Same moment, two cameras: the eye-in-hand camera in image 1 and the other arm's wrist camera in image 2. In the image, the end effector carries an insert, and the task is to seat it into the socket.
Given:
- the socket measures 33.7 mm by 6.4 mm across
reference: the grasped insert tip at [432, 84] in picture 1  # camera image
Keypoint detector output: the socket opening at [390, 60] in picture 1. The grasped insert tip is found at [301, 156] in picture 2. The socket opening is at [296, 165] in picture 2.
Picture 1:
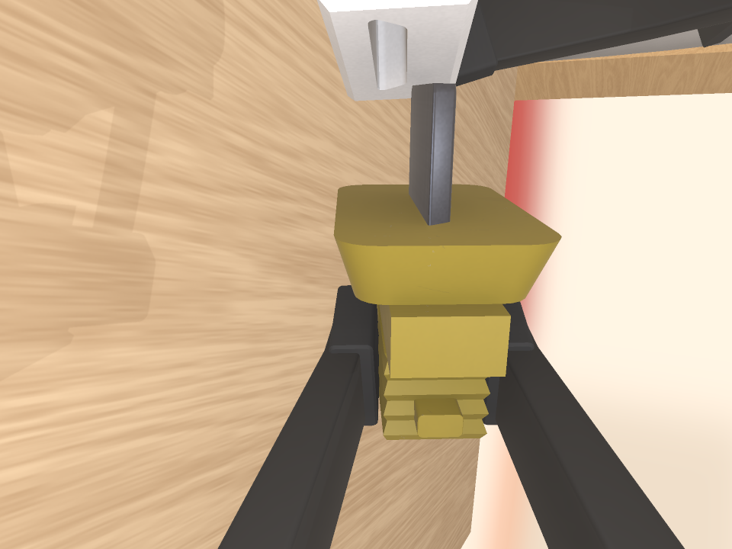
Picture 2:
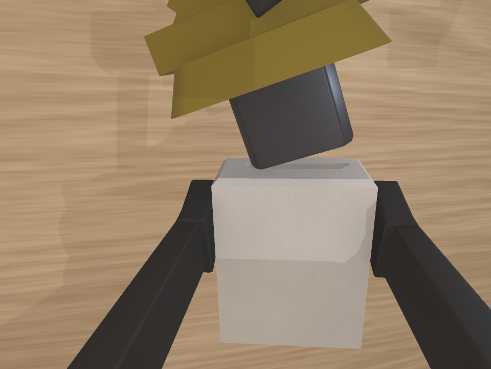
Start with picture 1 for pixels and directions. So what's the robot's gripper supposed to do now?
Swing the insert's back end 3° to the right and 18° nearer to the camera, pivoting on its tip. Turn it 6° anticlockwise, as seen from its back end. Shift the insert 7.8 mm to the left and 0.9 mm further from the camera. Then push it straight in.
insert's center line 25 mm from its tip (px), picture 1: [427, 216]
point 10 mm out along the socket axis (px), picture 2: [297, 135]
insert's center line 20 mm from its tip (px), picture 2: [281, 90]
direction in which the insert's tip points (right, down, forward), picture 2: [0.33, 0.91, 0.26]
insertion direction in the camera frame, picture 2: [0.02, 0.94, 0.34]
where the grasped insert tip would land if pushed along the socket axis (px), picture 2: [301, 173]
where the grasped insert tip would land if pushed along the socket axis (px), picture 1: [431, 55]

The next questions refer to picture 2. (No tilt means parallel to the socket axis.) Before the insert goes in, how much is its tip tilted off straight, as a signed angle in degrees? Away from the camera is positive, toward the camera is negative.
-2°

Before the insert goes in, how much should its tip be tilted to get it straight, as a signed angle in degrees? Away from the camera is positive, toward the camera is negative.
+2°
